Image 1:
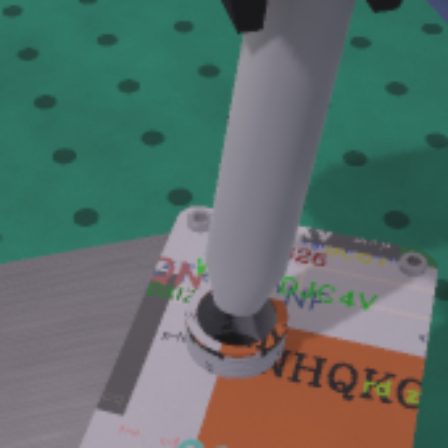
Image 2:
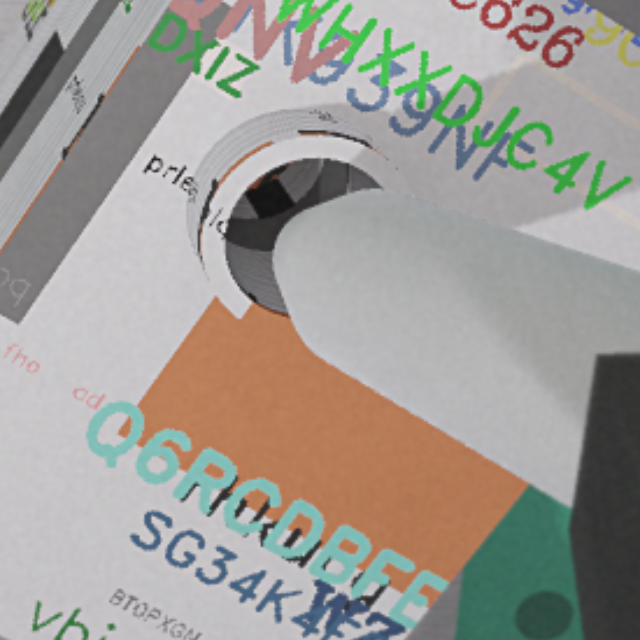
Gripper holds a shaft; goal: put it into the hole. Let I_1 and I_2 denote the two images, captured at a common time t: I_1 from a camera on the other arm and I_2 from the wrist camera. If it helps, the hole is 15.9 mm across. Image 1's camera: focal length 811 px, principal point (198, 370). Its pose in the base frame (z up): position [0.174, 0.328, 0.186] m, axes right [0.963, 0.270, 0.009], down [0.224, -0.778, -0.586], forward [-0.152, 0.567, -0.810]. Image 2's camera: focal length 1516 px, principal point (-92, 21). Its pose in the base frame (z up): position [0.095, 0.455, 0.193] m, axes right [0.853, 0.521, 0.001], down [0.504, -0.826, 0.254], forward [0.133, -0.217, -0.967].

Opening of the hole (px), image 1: (236, 313)
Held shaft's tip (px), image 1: (237, 301)
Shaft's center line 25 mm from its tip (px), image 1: (262, 184)
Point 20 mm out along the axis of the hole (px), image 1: (242, 240)
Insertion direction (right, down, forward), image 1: [-0.01, 0.59, 0.81]
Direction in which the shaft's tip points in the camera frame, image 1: [-0.14, 0.76, 0.64]
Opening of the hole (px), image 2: (311, 239)
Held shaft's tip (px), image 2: (320, 257)
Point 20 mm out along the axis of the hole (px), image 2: (376, 339)
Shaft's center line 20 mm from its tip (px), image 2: (441, 312)
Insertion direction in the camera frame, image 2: [0.00, -0.25, 0.97]
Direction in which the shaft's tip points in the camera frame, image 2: [-0.19, -0.06, 0.98]
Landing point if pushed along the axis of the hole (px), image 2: (309, 240)
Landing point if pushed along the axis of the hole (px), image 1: (236, 314)

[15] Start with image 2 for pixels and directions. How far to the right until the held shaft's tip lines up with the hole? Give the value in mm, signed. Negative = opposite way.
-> +0.1

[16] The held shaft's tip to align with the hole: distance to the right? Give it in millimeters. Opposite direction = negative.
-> +0.1

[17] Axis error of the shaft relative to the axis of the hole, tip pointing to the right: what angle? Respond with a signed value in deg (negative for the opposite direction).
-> -11

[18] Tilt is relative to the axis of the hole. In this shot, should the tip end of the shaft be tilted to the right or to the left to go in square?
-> It should be tilted to the right.

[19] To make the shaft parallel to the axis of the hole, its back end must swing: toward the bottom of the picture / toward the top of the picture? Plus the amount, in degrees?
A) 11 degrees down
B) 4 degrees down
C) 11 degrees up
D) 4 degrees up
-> A

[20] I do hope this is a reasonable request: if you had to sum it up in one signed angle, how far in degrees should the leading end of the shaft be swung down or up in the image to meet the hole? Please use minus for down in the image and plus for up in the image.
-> +11°

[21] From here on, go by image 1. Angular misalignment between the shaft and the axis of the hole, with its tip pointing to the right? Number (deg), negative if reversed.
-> -7

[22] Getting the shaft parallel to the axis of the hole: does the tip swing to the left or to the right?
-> Right

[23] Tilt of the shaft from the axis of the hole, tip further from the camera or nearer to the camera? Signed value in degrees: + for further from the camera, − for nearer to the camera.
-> -14
